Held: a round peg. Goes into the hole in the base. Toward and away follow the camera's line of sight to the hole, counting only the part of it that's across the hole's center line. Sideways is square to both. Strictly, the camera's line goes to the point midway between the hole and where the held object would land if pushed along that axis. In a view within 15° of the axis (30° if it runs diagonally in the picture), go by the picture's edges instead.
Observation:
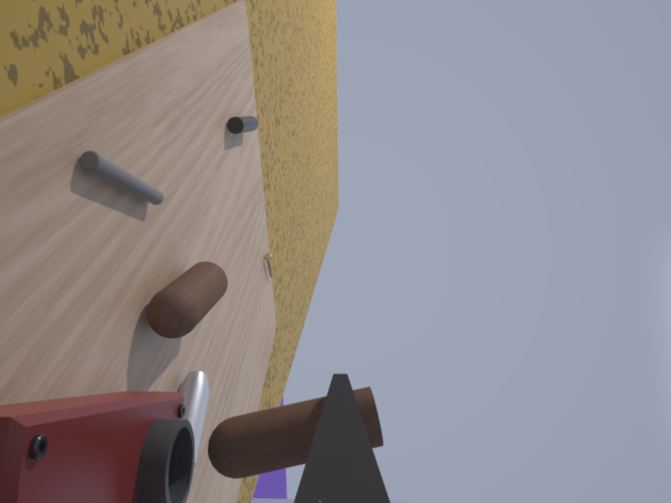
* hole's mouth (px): (181, 466)
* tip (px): (209, 453)
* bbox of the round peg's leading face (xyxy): [207, 447, 210, 459]
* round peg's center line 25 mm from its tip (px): (289, 435)
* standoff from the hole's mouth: 2.8 mm
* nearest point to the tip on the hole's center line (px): (191, 466)
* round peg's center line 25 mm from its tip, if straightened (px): (290, 454)
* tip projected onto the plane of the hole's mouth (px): (200, 453)
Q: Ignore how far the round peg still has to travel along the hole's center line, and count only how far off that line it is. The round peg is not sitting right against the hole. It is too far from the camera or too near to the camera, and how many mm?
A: Too far from the camera, by 17.7 mm.
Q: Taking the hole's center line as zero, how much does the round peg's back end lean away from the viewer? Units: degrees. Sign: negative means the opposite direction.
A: 2
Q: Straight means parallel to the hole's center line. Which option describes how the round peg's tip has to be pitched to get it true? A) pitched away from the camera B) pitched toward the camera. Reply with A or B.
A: A
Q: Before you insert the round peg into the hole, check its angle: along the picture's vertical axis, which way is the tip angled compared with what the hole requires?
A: Down
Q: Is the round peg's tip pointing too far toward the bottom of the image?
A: Yes
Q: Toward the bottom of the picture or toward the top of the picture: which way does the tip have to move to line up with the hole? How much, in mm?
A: 3.6 mm down
